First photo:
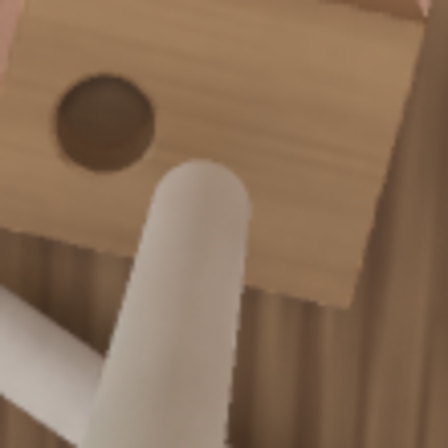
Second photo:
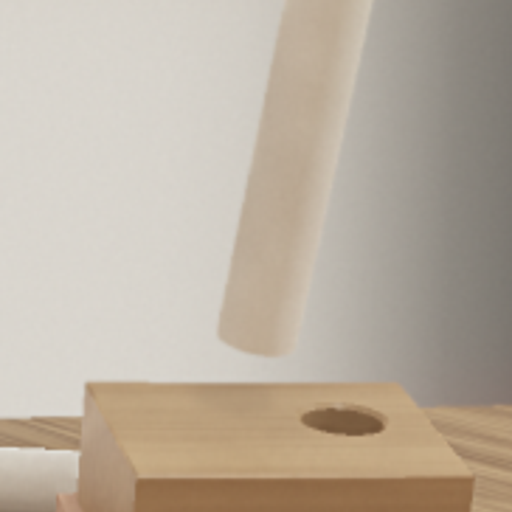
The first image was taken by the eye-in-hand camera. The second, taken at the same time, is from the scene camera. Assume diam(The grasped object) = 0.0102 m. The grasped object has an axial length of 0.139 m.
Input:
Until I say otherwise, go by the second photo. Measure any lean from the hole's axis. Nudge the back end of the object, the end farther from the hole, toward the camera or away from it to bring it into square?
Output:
Away from it
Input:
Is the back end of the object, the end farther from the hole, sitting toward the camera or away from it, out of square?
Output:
Toward the camera
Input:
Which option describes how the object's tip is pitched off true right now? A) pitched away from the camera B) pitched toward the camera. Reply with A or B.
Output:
A
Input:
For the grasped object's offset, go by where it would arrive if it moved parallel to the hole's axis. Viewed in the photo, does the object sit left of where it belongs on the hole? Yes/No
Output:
Yes
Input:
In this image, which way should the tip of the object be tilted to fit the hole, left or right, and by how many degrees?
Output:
Right, 6 degrees
